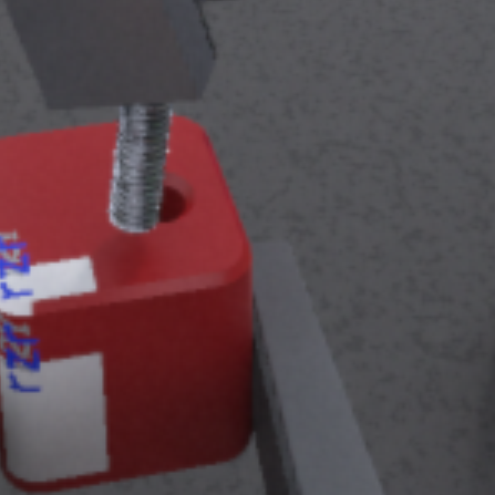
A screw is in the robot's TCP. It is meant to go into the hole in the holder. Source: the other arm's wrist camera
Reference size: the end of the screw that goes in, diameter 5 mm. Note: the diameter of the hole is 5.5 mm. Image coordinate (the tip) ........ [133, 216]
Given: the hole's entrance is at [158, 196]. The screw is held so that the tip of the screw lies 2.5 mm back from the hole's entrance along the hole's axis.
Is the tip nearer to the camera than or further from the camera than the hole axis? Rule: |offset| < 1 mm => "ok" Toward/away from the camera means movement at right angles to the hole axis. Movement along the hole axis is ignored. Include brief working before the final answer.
Tip at [133, 216], hole at [158, 196]
Gap along the axis ≈ 2.5 mm
Pushed straight in, it lands at [134, 237]
Its miss has a component of 40.3 px nearer to the camera
Scale that way ≈ 7.43 px/mm
Offset = 40.3 / 7.43 = 5.4 mm
=> nearer
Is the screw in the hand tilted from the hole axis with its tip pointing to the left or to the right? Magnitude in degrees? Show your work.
Tip at [133, 216]
10 mm back along its center line: [143, 130]
If it were straight, that would be at [129, 130]
The difference has a component of 14.1 px to the right
At about 10.62 px/mm, that's 14.1 / 10.62 = 1.3 mm
Its back end leans asin(1.3 / 10) = 7° that way, so its tip points to the left
=> left, 7°
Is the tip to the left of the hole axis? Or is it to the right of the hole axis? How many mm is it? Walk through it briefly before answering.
Tip at [133, 216], hole at [158, 196]
Gap along the axis ≈ 2.5 mm
Pushed straight in, it lands at [134, 237]
Its miss has a component of 26.3 px to the left
Scale that way ≈ 10.06 px/mm
Offset = 26.3 / 10.06 = 2.6 mm
=> left, 2.6 mm
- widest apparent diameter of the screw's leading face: 50 px
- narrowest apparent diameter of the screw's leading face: 36 px
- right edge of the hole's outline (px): [185, 195]
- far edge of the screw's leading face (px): [132, 198]
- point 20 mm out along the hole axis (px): [152, 27]
